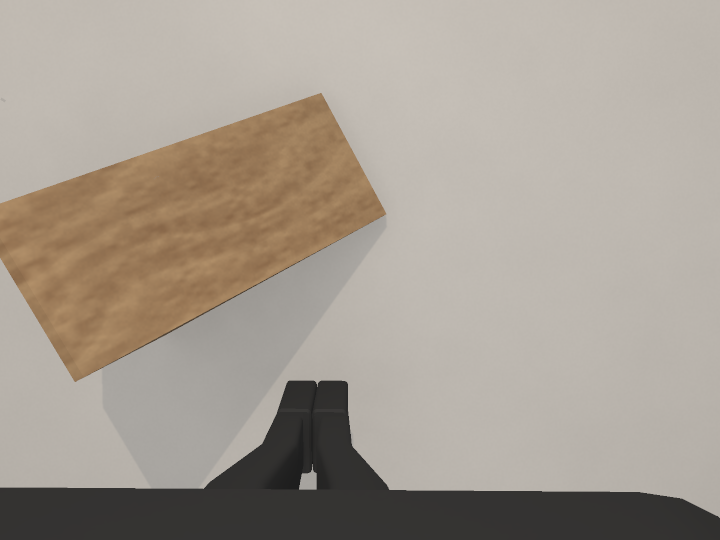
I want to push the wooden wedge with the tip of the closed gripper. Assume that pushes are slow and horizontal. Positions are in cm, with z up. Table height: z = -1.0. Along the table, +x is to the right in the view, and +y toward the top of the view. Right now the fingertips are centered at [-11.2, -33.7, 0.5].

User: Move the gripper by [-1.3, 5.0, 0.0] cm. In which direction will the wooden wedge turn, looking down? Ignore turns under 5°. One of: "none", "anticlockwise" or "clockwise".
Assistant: anticlockwise
